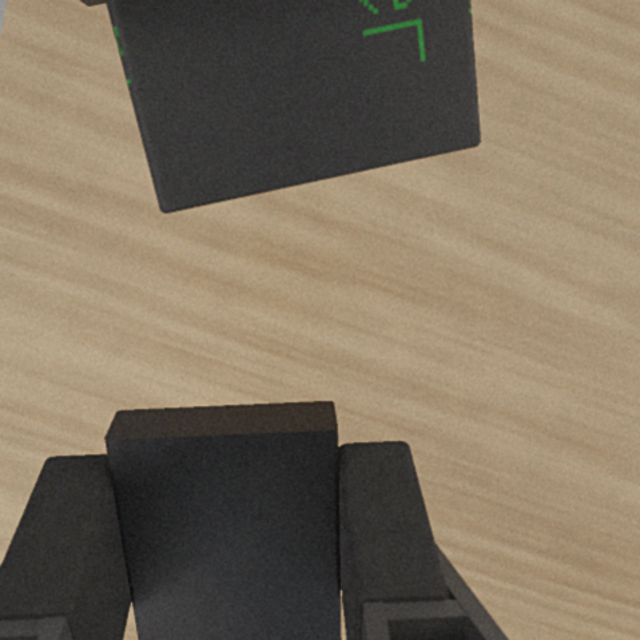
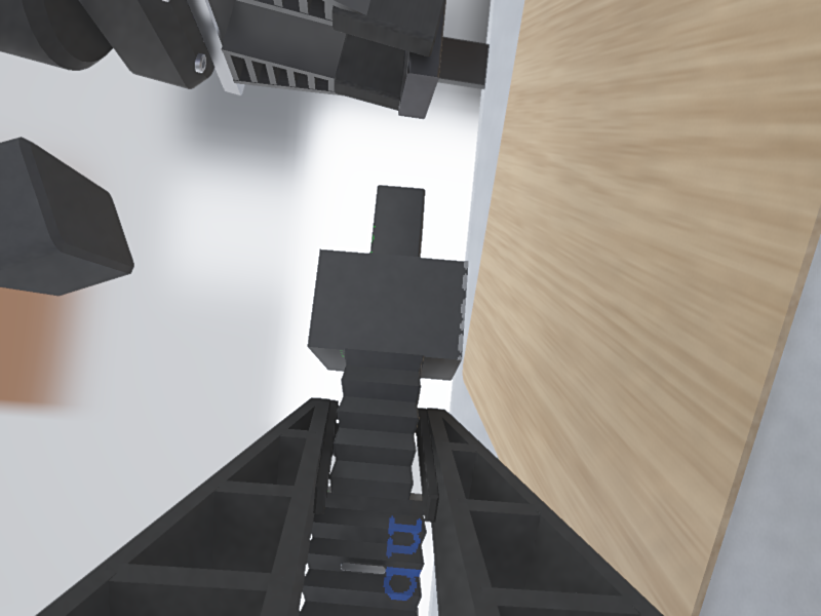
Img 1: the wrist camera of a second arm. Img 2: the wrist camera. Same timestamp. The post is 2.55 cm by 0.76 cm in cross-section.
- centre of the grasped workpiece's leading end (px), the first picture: (313, 172)
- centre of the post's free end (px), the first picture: (223, 419)
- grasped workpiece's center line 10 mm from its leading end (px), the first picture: (294, 61)
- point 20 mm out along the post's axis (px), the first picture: (207, 243)
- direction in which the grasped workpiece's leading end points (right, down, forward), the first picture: [0.18, 0.89, 0.42]
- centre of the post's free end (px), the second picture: (416, 98)
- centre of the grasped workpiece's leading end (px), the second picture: (402, 209)
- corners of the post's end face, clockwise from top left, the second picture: (407, 72), (439, 77), (424, 119), (397, 115)
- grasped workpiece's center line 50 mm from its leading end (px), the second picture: (384, 396)
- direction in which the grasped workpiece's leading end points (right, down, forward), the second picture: [0.09, -0.97, 0.24]
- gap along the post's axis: 27 mm
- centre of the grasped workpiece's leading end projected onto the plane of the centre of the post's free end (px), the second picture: (411, 115)
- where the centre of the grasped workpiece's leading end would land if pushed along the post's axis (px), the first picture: (320, 415)

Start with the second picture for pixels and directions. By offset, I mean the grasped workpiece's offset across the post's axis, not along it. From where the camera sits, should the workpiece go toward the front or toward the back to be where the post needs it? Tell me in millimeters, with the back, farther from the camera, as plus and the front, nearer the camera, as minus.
-11 mm

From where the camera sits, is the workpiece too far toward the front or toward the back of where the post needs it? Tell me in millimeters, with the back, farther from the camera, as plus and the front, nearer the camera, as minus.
+11 mm

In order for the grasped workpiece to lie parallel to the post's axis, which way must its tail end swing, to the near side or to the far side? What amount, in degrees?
far side, 8.3°

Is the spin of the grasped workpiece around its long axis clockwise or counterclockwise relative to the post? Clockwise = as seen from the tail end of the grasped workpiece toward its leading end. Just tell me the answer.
counterclockwise

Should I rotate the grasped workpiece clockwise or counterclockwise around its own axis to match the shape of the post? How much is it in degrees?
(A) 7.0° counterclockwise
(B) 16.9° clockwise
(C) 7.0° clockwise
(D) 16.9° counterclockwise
C

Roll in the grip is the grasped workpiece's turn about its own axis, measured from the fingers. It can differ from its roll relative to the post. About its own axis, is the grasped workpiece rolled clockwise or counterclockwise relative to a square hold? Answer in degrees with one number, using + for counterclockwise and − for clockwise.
5.7
